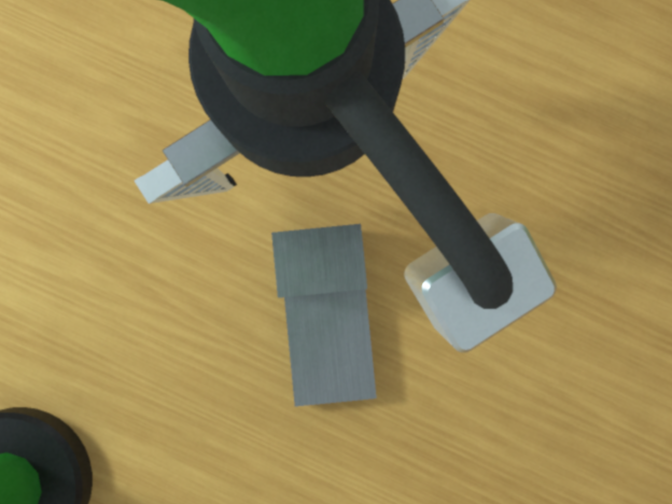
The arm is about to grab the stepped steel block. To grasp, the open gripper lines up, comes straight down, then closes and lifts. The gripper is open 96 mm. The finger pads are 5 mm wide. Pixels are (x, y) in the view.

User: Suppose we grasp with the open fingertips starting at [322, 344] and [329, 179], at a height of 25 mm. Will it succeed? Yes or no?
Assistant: Yes
